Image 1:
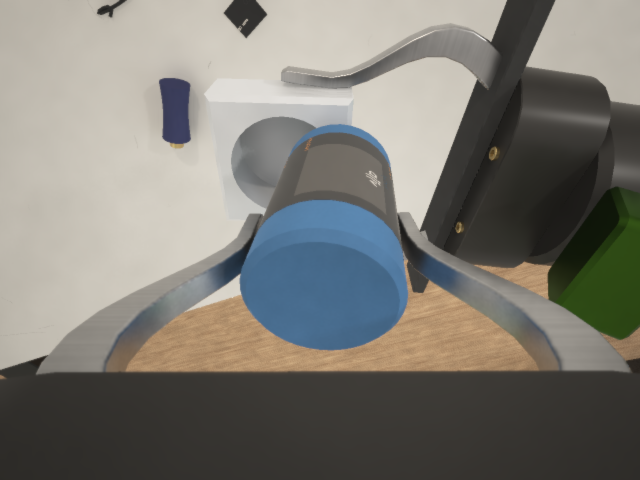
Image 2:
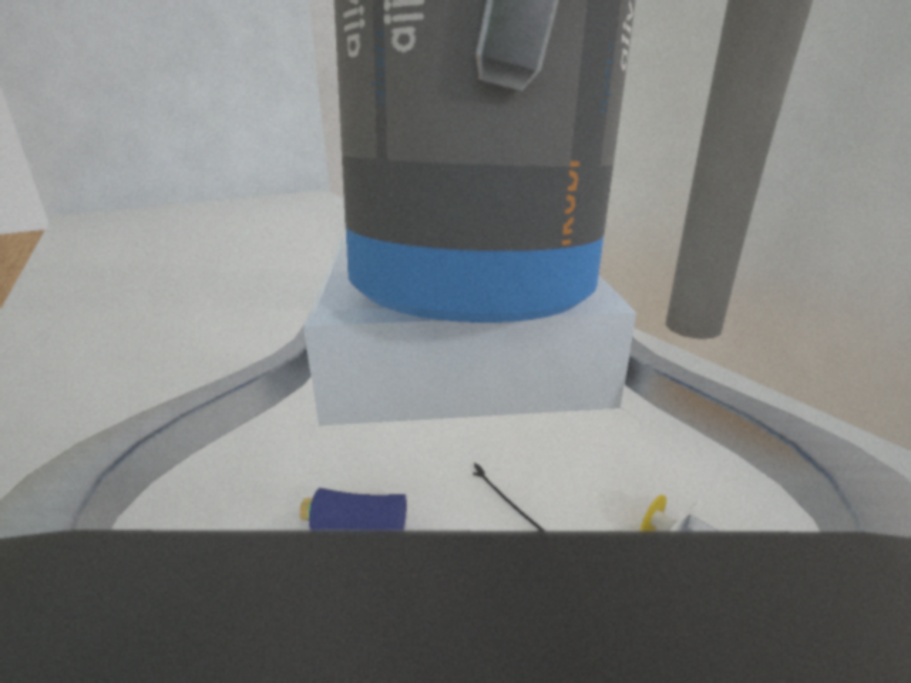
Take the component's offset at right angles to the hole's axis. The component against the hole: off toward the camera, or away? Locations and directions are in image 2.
toward the camera
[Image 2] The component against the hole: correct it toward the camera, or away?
away
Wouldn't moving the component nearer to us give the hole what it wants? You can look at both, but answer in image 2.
No
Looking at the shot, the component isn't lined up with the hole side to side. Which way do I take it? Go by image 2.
Left
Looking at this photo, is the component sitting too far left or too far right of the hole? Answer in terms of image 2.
It's sitting too far right.
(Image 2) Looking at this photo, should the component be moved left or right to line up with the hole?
It should be moved left.
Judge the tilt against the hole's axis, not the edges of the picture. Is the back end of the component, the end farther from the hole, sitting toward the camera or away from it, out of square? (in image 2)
Away from it
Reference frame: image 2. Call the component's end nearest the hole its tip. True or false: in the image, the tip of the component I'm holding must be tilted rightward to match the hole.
True
